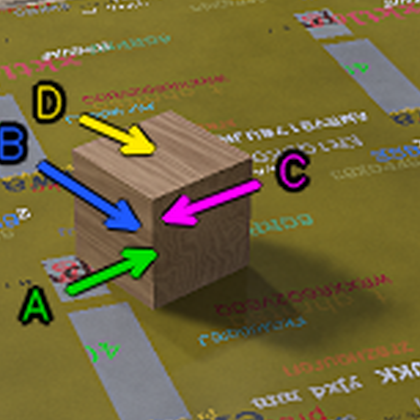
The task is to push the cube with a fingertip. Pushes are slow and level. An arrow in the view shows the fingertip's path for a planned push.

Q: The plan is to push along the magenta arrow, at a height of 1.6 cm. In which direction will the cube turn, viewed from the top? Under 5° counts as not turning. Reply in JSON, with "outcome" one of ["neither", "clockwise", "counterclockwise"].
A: {"outcome": "neither"}
